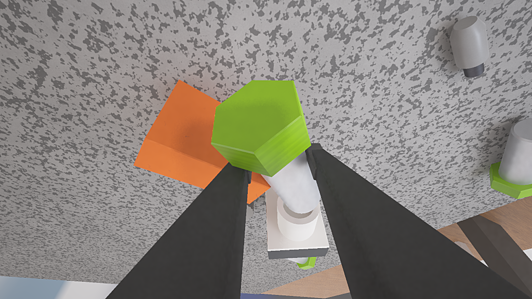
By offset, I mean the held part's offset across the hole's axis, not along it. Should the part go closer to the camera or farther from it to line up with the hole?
Farther
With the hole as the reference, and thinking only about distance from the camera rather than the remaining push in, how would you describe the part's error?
Closer to the camera than the target
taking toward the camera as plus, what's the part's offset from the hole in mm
+10 mm
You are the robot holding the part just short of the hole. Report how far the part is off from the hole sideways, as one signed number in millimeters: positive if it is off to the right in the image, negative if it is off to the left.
+2 mm
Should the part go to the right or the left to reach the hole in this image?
The left
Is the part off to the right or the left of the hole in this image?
The right
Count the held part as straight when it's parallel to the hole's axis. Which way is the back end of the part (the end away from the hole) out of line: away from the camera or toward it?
Toward it
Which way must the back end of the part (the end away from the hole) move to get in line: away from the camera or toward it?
Away from the camera
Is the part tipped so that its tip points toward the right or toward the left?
Its tip points toward the right.
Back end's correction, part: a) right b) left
a
